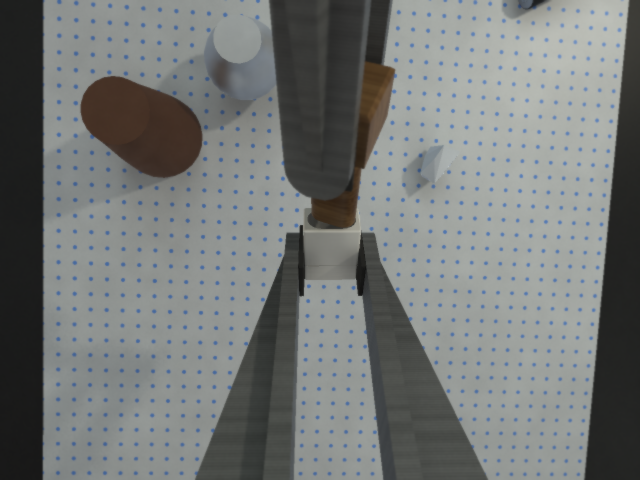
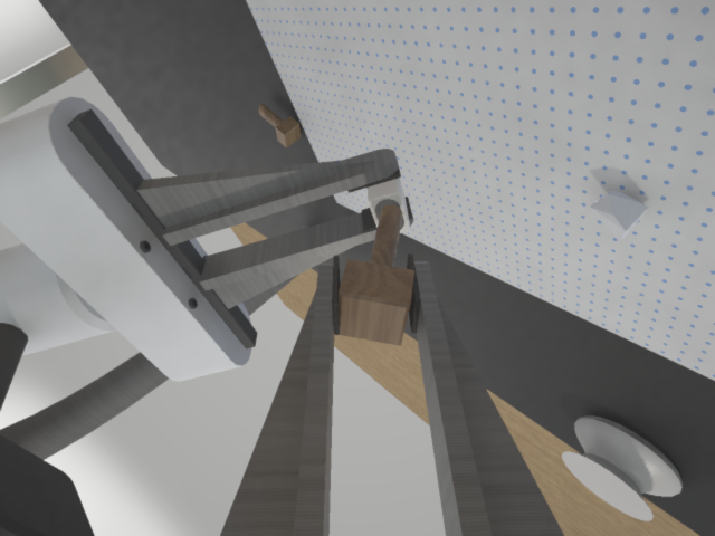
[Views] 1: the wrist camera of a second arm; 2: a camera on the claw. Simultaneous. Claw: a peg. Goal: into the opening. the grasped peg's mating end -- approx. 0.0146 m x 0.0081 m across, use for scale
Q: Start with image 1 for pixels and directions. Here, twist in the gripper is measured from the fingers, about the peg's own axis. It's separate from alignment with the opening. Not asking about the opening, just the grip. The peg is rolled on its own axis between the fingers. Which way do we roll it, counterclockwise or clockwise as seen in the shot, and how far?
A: Counterclockwise, 4.2°
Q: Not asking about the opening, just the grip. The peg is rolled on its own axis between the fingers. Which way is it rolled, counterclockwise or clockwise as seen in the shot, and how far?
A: Clockwise, 4.2°
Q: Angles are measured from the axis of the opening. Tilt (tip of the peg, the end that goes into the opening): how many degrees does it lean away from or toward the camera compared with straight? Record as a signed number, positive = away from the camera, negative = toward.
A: 11.3°
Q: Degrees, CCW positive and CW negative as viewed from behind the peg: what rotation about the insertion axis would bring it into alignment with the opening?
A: 21.5°
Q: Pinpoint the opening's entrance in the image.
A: [331, 219]
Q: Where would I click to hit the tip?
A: [333, 214]
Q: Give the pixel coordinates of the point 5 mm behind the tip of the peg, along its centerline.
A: [333, 204]
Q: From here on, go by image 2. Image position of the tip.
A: [390, 220]
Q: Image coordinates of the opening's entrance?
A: [389, 216]
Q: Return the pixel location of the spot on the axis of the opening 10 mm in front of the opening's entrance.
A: [391, 232]
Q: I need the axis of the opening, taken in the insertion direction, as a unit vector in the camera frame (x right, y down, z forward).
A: [-0.02, -0.67, 0.74]
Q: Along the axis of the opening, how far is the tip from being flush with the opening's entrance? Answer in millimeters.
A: 2 mm
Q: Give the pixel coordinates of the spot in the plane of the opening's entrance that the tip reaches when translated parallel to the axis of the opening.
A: [390, 217]
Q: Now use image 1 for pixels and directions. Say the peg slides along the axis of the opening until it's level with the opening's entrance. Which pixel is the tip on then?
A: [333, 219]
